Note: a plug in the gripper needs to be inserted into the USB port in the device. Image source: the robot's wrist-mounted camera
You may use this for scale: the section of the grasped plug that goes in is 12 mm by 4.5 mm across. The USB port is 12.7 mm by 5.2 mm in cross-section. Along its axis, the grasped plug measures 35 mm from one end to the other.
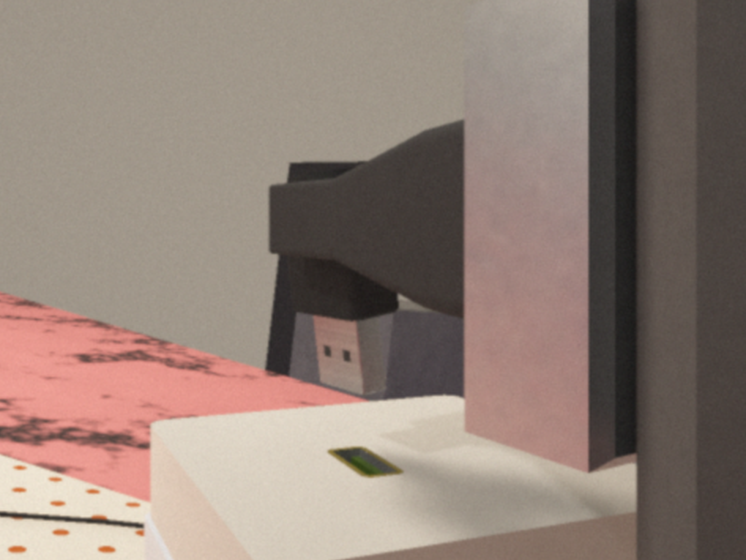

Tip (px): (352, 385)
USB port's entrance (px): (363, 461)
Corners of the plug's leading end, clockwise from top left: (319, 382), (342, 376), (387, 389), (363, 396)
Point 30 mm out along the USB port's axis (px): (363, 267)
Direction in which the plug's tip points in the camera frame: [0.11, 0.99, 0.05]
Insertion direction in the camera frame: [0.00, 1.00, 0.00]
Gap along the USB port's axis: 10.8 mm
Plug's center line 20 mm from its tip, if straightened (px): (352, 260)
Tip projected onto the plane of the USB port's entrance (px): (352, 453)
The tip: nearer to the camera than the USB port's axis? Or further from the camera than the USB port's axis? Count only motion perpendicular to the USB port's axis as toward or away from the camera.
Further
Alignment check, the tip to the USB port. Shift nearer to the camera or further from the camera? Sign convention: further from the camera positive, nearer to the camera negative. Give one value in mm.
-3.6
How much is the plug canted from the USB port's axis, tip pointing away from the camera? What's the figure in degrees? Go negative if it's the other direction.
3
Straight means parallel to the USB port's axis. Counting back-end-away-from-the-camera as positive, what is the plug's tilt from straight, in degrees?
-3 degrees
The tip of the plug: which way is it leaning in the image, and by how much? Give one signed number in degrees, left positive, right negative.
-6°
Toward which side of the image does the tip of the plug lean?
Right
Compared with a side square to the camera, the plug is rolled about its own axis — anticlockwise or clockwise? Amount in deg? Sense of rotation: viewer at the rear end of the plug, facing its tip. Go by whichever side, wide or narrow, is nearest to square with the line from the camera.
34 deg anticlockwise
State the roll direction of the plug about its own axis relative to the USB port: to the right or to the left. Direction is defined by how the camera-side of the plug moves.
Right
